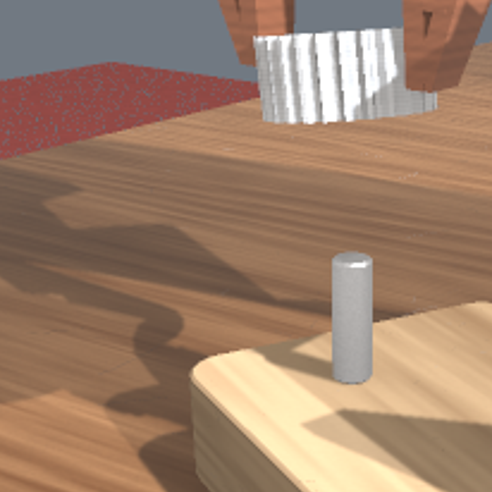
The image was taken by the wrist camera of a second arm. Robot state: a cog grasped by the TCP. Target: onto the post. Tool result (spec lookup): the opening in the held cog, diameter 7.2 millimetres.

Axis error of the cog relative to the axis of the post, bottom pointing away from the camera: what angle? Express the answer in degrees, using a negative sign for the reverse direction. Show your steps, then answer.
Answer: If it were straight, the cog would be seen about 78° from end-on
It's seen about 86° from end-on
Its top leans 86 - 78 = 8° away from the camera, so its bottom points toward the camera
=> -8

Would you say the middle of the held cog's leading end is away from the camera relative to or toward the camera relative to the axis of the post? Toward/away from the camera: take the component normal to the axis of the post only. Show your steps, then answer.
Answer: Bottom at x=351, y=113, post at x=352, y=257
Gap along the axis ≈ 18.7 mm
Pushed straight on, it lands at x=351, y=233
Its miss has a component of 24.7 px away from the camera
Scale that way ≈ 2.05 px/mm
Offset = 24.7 / 2.05 = 12.0 mm
=> Away

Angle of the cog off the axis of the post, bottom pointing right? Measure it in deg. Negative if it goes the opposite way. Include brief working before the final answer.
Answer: Bottom at x=351, y=113
10 mm back along its center line: x=344, y=44
If it were straight, that would be at x=350, y=45
The difference has a component of 6.1 px left
At about 6.82 px/mm, that's 6.1 / 6.82 = 0.9 mm
Its top leans asin(0.9 / 10) = 5° that way, so its bottom points right
=> 5

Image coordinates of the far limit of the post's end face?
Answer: x=352, y=252

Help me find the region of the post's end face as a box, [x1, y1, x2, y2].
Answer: [334, 252, 369, 263]

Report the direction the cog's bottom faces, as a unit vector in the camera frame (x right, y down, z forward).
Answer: [0.06, 0.95, 0.30]
